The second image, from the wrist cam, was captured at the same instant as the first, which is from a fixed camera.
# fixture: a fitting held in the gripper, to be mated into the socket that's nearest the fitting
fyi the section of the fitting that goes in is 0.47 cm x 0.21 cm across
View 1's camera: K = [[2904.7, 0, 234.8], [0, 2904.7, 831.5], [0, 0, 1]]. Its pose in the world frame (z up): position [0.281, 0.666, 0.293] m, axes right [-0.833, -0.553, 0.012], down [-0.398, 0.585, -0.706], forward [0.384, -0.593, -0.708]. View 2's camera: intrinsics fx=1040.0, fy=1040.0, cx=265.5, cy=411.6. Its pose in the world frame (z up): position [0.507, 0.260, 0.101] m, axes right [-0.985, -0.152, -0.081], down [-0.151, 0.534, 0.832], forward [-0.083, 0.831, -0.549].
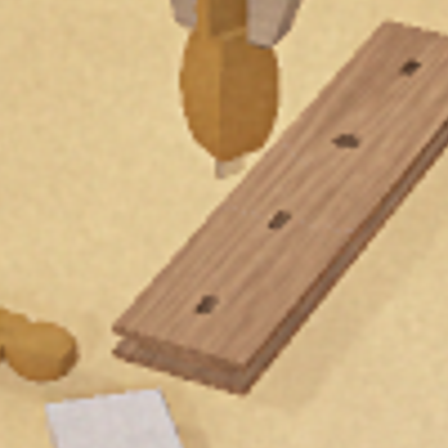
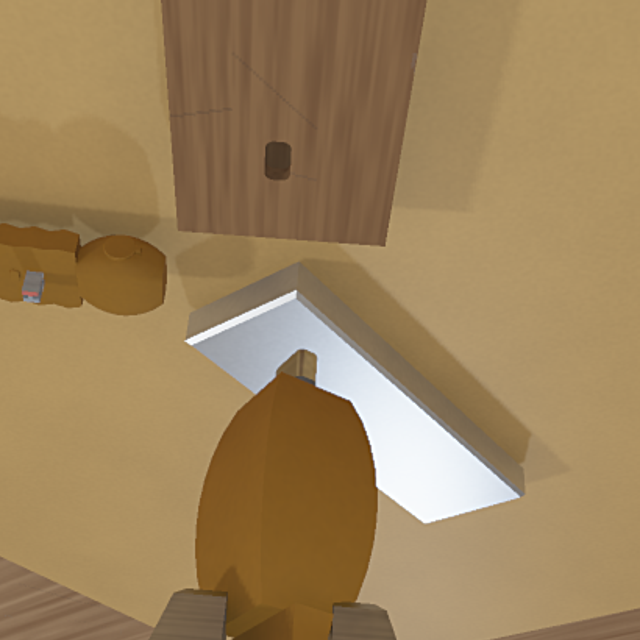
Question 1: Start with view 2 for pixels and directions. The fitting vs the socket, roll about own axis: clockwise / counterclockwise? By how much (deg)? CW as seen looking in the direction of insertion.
29.7 degrees clockwise

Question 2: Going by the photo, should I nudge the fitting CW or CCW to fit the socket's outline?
Nudge it 29.7° CCW.

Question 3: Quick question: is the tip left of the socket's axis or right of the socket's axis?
Right

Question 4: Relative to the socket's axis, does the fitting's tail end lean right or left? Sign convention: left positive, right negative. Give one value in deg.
-0.2

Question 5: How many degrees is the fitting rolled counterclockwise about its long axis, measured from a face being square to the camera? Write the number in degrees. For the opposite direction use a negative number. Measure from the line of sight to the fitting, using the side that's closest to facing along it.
-29.7

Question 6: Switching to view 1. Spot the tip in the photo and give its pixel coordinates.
(228, 172)

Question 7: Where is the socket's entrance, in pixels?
(206, 305)

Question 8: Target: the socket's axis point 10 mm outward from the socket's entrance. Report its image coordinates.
(207, 253)

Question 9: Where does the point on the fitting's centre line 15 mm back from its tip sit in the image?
(229, 87)

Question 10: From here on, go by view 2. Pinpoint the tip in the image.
(296, 362)

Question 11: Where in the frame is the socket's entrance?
(277, 161)

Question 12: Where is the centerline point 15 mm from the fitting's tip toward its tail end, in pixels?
(285, 507)

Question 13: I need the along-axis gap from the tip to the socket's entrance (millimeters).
26.0

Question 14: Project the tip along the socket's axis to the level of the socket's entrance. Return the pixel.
(312, 163)

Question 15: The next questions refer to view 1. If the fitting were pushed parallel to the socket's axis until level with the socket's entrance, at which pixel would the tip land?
(226, 311)
